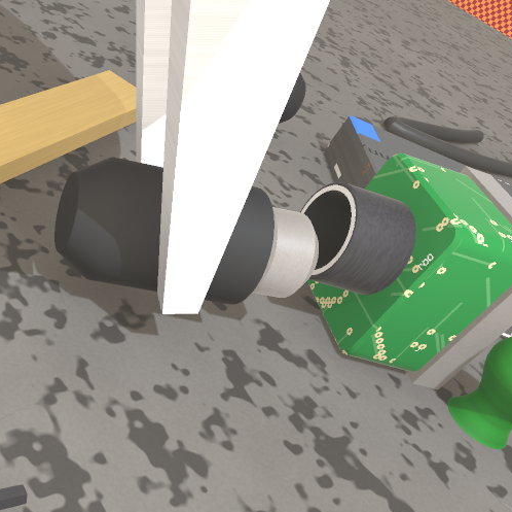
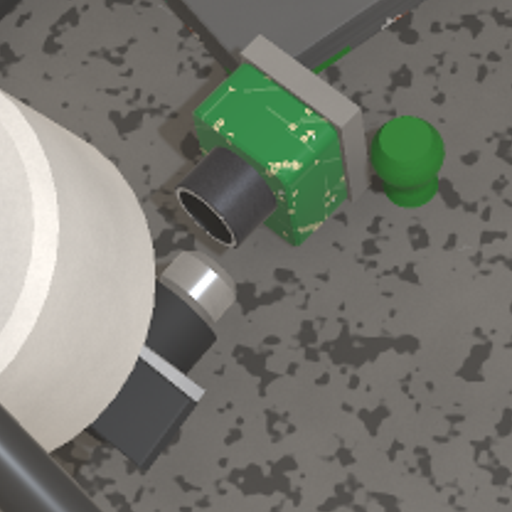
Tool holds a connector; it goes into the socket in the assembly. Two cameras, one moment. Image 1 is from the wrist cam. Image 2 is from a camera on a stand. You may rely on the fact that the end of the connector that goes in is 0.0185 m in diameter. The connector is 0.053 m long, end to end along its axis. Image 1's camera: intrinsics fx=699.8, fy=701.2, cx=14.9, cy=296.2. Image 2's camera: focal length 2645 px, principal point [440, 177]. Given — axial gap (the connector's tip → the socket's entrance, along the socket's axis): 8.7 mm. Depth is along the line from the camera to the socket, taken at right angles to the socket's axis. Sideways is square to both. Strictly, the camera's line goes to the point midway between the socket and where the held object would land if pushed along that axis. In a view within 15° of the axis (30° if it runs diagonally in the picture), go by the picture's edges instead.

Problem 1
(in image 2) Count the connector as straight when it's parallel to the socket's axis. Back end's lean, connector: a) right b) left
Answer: a
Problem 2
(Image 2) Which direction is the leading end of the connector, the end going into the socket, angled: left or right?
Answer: left
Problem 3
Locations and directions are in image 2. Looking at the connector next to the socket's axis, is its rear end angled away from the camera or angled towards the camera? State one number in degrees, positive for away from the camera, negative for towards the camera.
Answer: +4
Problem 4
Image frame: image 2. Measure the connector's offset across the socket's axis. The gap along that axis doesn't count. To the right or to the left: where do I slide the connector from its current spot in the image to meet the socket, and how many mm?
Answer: To the left, 11 mm
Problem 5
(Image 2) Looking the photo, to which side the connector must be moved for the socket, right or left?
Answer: Left
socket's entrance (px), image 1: [321, 230]
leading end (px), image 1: [299, 257]
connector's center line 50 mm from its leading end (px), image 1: [78, 214]
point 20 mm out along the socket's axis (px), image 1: [245, 206]
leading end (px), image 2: [215, 267]
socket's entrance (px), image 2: [205, 217]
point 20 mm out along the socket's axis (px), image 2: [152, 270]
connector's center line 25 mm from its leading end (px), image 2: [151, 340]
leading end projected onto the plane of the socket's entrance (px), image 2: [238, 244]
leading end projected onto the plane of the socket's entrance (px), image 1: [333, 267]
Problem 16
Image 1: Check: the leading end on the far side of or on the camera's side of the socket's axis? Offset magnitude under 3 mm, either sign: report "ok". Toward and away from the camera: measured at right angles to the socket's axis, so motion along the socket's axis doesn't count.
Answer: camera's side
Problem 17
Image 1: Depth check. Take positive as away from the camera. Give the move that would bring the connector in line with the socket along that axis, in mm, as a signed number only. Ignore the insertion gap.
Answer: +9
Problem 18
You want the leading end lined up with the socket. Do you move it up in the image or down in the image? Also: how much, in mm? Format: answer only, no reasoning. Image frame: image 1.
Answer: up, 7 mm
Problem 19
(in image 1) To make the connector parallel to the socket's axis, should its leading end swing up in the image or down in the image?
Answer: down
